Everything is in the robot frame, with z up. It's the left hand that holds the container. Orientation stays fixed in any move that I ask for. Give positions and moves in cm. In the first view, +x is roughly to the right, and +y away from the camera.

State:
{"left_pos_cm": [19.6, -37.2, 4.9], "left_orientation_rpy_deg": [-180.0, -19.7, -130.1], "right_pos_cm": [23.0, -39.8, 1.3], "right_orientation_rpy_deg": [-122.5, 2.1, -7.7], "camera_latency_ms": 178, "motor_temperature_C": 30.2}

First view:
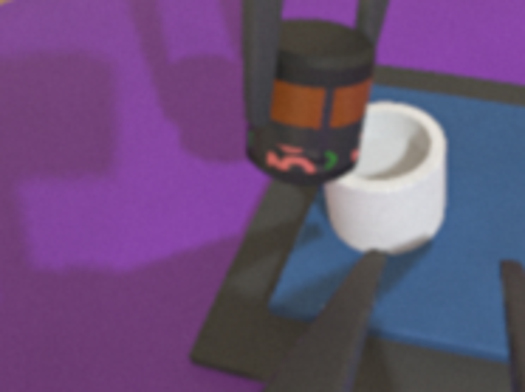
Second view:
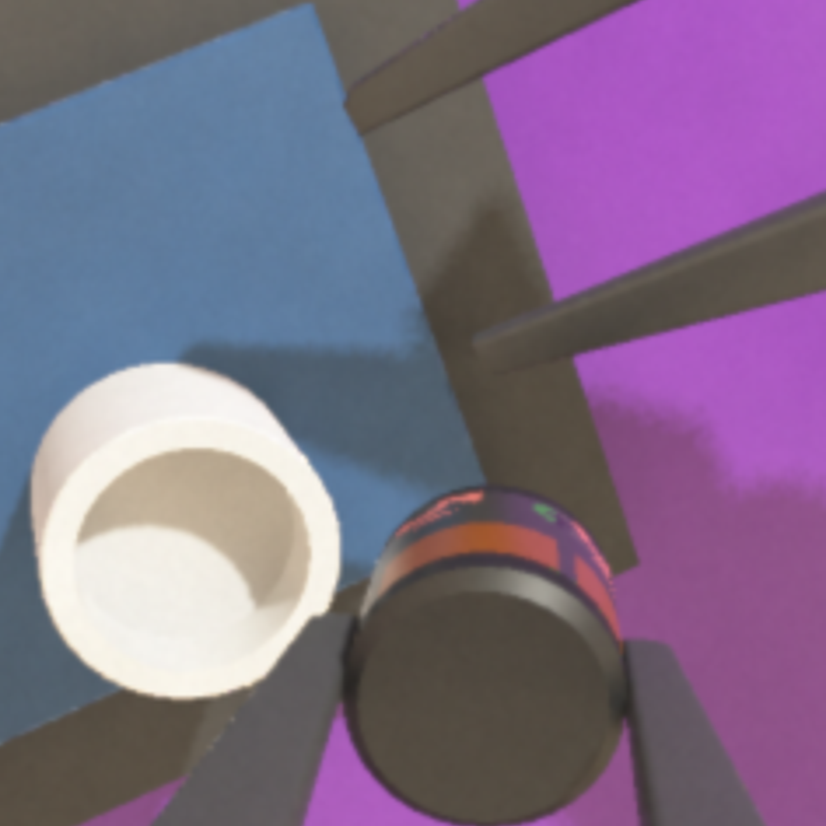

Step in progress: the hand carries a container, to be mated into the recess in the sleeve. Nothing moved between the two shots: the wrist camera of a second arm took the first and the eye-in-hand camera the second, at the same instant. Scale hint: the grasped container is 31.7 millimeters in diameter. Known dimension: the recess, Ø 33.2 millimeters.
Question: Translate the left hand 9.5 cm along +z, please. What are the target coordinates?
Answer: [19.6, -37.2, 14.4]
